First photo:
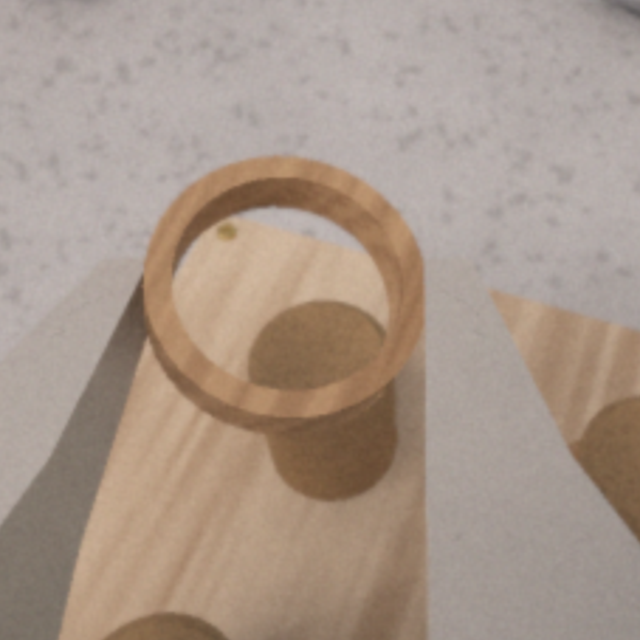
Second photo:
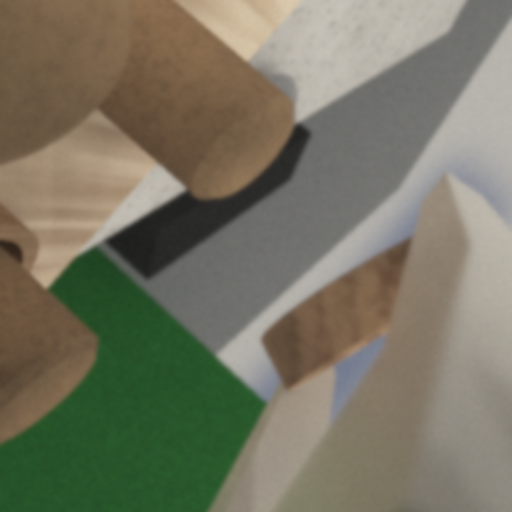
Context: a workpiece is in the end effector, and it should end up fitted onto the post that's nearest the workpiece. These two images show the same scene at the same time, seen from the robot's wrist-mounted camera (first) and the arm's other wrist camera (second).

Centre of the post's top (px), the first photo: [320, 354]
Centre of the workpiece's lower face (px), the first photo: [282, 304]
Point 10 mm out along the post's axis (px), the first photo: [314, 321]
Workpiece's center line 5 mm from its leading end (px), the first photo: [287, 290]
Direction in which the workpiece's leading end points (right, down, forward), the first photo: [-0.25, 0.41, 0.88]
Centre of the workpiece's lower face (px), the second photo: [362, 279]
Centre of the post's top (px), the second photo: [253, 155]
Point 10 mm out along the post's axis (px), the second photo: [293, 189]
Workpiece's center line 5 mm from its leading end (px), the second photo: [378, 307]
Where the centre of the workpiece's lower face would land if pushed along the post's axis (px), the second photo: [221, 156]
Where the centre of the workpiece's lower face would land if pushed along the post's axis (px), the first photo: [304, 414]
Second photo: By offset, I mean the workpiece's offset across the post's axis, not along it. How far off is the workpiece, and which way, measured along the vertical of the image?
4 mm toward the bottom
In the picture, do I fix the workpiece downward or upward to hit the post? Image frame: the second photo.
Fix it upward in the picture.
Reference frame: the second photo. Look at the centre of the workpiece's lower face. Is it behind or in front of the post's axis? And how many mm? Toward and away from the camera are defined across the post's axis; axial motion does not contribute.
In front, 11 mm
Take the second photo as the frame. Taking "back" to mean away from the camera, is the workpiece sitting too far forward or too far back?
too far forward
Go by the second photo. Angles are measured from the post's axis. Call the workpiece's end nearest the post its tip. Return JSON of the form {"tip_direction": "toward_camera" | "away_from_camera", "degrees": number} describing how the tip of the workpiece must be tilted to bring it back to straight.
{"tip_direction": "toward_camera", "degrees": 3}
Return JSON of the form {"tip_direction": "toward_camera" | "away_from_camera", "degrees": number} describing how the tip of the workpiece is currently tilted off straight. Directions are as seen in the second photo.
{"tip_direction": "away_from_camera", "degrees": 3}
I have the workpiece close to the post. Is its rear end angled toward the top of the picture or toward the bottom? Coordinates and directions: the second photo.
Bottom
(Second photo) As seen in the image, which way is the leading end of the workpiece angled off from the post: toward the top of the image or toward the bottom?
top
